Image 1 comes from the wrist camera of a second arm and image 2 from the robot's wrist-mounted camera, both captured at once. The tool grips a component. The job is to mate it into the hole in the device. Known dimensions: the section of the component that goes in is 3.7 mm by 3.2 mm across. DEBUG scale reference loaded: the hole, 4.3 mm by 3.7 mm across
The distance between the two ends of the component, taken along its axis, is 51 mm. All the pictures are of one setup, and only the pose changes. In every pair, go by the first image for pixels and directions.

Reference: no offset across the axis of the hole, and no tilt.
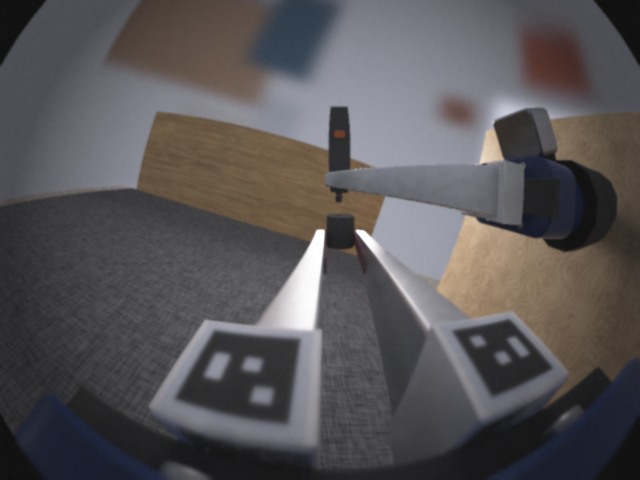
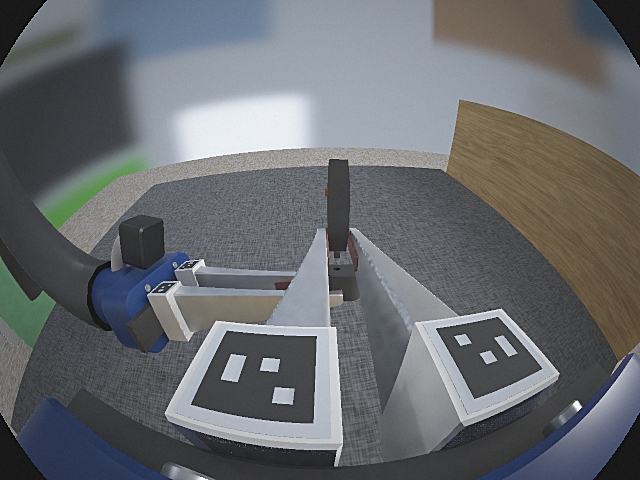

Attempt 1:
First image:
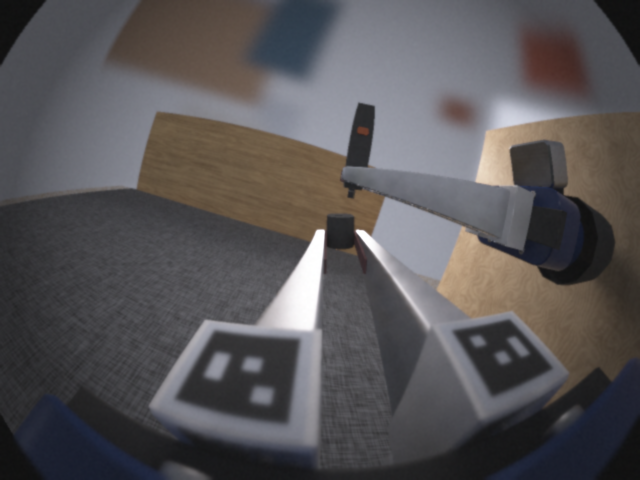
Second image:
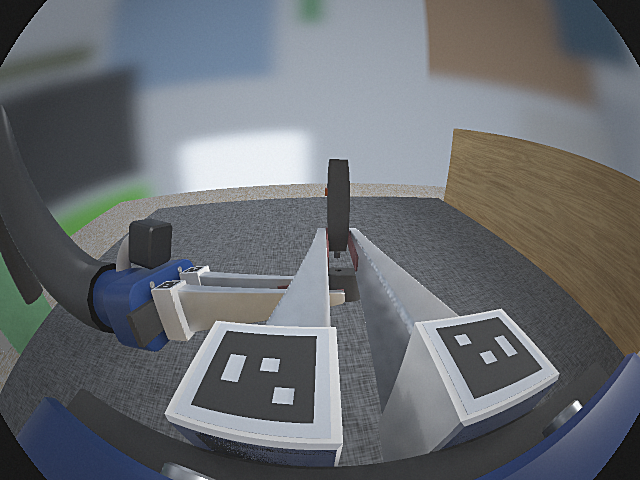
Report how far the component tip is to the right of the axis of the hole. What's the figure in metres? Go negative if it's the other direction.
0.0060

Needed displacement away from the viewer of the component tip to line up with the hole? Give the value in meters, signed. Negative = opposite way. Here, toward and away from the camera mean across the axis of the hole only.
0.0008

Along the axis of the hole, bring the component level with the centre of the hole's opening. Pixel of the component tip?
[350, 216]

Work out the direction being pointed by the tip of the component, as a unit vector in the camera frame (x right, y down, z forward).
[-0.16, 0.96, 0.21]

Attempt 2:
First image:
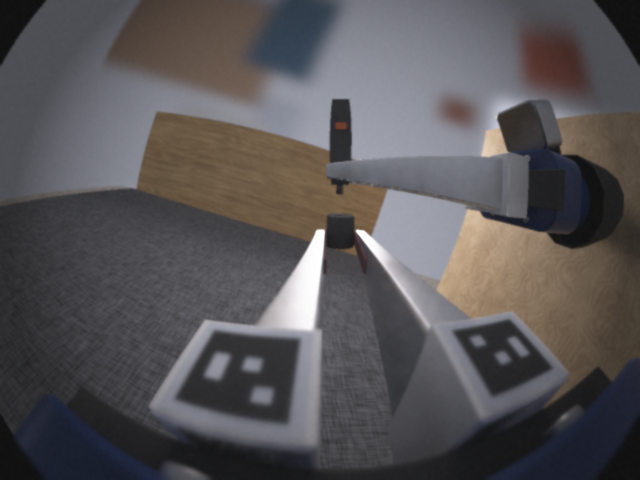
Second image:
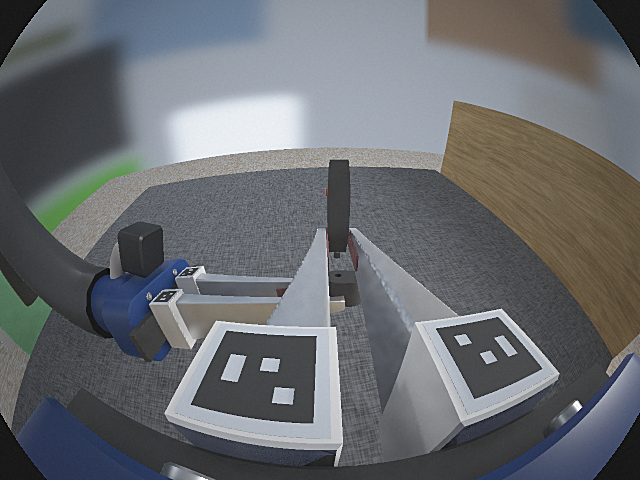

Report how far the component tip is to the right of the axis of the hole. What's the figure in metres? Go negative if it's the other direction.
0.0004

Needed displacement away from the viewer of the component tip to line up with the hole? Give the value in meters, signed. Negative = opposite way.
0.0010

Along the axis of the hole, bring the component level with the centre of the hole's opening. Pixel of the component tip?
[339, 215]

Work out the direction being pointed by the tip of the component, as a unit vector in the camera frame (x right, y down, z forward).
[-0.02, 0.98, 0.20]

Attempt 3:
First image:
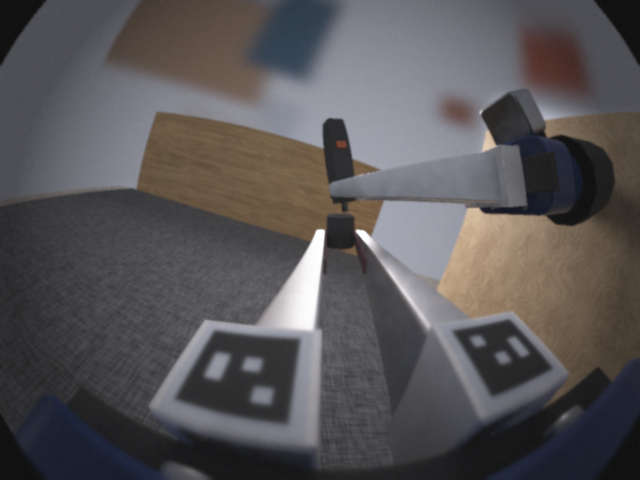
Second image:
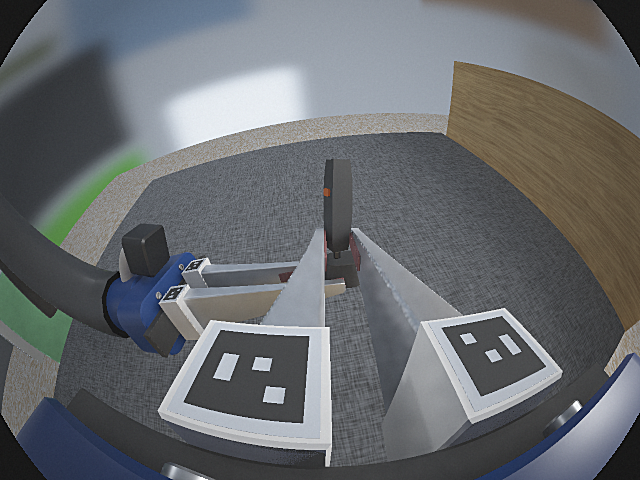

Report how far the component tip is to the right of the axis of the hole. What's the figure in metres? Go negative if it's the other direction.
0.0035

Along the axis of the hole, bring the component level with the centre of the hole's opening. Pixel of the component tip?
[345, 215]

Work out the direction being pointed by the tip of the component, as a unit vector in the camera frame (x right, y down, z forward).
[0.13, 0.99, 0.10]

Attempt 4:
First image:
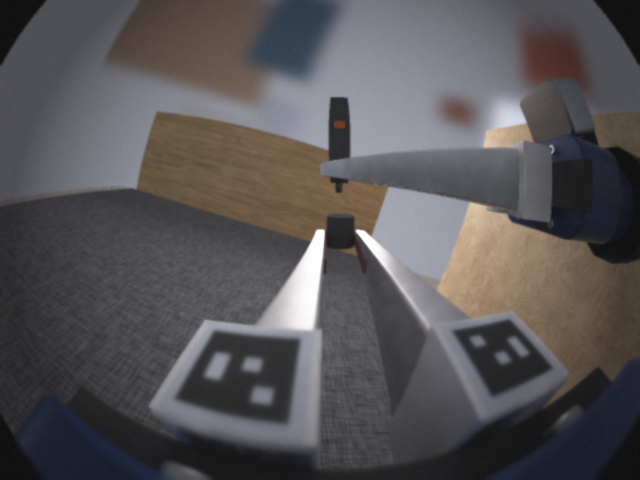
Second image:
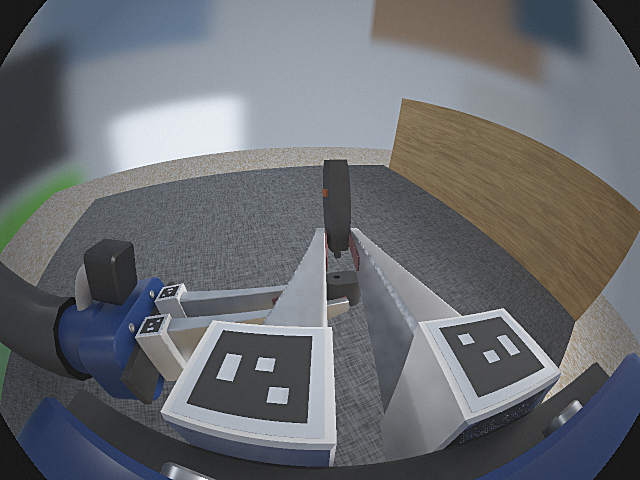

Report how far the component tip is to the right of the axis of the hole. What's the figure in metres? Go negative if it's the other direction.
0.0000

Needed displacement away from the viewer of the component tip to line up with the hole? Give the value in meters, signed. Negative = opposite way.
-0.0002

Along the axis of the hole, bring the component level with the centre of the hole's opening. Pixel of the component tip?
[338, 215]

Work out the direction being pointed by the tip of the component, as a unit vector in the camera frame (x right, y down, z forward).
[0.00, 0.97, 0.24]
